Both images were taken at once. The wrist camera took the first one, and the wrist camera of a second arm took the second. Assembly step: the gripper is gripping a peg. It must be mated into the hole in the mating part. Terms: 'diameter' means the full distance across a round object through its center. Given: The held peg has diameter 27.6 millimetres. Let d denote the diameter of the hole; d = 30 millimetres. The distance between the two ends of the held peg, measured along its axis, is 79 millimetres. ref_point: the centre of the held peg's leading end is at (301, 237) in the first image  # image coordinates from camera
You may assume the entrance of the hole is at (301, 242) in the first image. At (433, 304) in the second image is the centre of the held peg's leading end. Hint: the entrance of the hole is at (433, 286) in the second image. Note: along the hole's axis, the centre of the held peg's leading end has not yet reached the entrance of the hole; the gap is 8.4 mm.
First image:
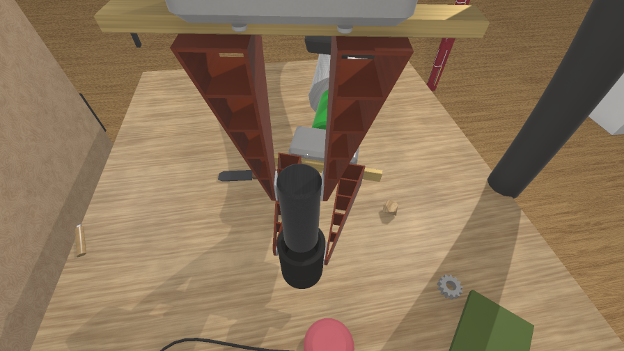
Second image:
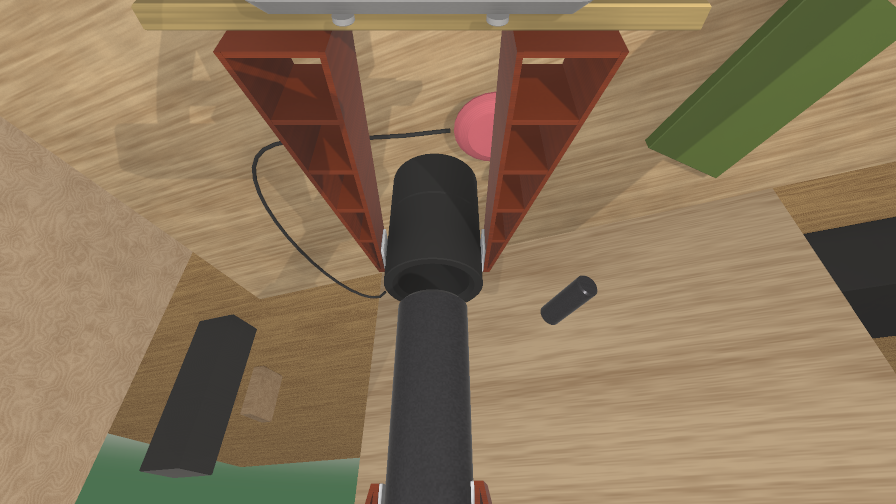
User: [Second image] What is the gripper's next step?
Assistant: It's lined up and straight, so guide it straight in.
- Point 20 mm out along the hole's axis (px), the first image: (301, 231)
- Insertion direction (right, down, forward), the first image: [-0.01, 0.62, 0.78]
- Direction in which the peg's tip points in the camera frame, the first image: [-0.01, 0.62, 0.78]
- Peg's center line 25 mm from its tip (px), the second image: (431, 364)
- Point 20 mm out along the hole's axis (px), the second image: (432, 331)
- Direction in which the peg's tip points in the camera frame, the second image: [0.00, -0.82, 0.57]
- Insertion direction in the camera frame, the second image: [0.00, -0.82, 0.57]
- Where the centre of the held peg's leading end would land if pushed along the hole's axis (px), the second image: (433, 286)
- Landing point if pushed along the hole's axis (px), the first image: (301, 242)
